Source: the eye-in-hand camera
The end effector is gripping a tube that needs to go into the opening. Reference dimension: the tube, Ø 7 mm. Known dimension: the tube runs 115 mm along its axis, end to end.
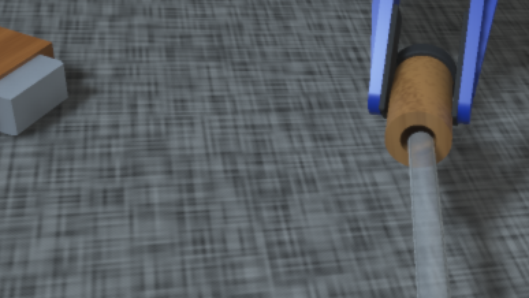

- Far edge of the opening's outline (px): (417, 155)
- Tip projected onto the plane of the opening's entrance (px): (420, 140)

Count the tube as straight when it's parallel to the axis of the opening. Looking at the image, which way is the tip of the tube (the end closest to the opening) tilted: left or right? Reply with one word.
left

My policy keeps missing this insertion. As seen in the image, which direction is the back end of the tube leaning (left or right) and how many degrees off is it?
Right, 5 degrees
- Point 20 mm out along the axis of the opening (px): (414, 185)
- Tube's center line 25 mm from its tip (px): (425, 200)
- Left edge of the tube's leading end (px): (407, 142)
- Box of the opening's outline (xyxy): [399, 124, 436, 155]
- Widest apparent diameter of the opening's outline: 37 px
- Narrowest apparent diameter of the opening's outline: 30 px
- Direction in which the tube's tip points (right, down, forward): [-0.07, -0.60, 0.80]

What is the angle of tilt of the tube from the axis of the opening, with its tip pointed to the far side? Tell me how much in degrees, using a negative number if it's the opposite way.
0
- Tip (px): (420, 142)
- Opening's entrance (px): (418, 140)
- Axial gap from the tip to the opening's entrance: 1.1 mm

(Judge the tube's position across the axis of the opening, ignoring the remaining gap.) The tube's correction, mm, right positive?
-0.7 mm

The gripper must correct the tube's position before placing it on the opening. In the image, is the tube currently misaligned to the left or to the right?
To the right
